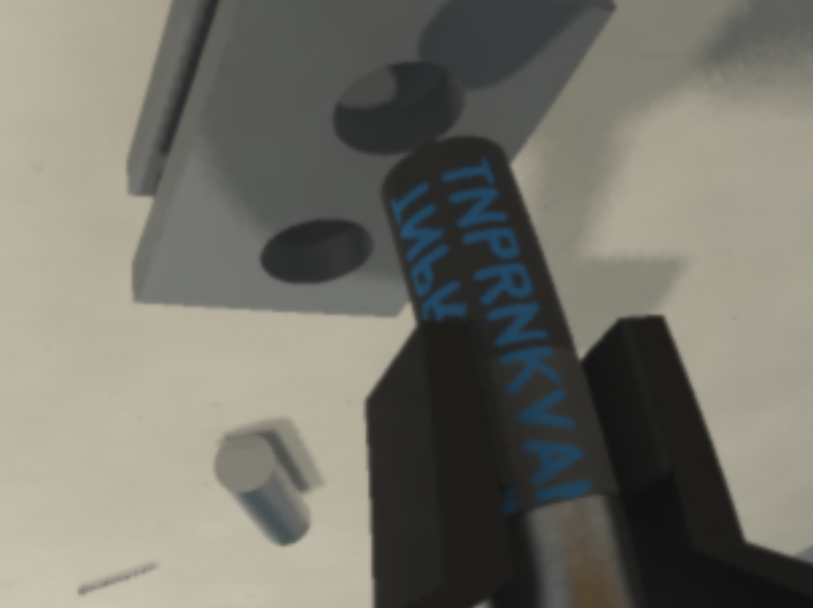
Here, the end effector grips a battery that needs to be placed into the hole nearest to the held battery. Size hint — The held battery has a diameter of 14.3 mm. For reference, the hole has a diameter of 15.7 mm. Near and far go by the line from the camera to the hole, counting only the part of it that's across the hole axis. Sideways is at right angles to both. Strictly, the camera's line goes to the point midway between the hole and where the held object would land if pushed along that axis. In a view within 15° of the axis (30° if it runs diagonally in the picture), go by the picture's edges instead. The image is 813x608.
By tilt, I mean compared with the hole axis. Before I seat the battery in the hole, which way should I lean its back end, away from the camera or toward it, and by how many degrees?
Toward the camera, by 2.1 degrees.
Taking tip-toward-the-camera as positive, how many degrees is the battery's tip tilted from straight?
2.1 degrees
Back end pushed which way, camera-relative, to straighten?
Toward the camera.
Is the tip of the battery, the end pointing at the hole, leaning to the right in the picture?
No
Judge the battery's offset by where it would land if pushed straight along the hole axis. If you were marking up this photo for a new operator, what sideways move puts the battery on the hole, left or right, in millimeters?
Left, 2.6 mm
